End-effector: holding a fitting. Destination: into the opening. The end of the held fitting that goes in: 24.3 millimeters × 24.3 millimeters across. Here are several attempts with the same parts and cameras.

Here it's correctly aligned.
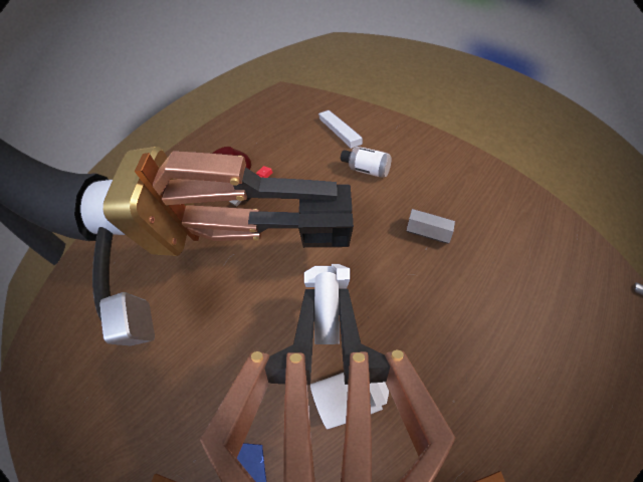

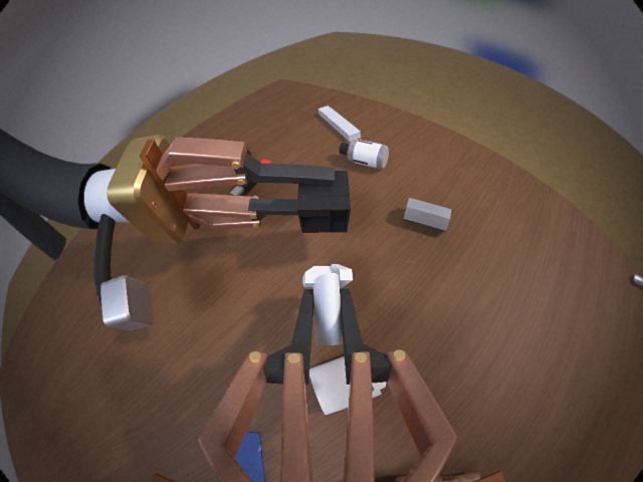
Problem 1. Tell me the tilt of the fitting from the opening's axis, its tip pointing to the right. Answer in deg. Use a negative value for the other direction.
-2
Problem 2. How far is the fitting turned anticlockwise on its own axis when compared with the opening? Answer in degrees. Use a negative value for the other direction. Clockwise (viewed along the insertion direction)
-12
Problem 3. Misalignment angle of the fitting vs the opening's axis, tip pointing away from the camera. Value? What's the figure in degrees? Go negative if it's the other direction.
-2
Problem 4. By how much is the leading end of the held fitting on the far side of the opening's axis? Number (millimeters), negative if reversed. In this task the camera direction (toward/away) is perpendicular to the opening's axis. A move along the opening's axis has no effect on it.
0.5
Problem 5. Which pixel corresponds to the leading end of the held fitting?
[324, 267]
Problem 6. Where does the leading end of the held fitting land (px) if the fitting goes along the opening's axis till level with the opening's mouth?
[324, 222]

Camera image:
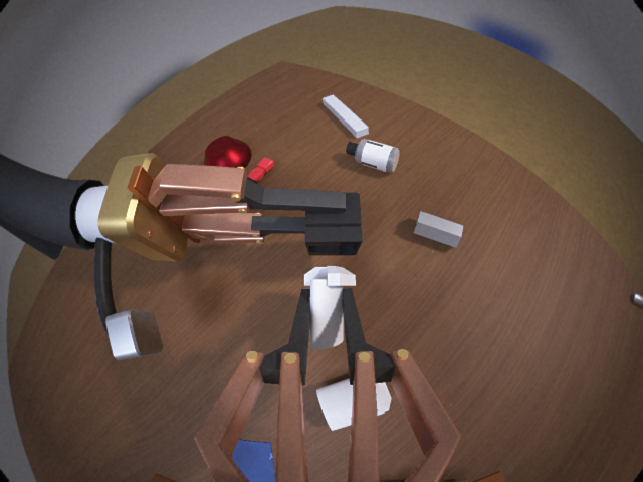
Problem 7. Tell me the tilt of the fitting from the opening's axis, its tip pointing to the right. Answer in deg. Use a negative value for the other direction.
0
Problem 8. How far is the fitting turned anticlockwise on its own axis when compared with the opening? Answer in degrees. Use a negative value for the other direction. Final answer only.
26
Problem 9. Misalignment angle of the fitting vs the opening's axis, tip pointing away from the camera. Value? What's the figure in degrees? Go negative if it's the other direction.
-6
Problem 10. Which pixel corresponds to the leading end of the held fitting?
[327, 267]
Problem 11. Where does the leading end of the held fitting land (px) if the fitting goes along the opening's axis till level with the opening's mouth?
[327, 248]
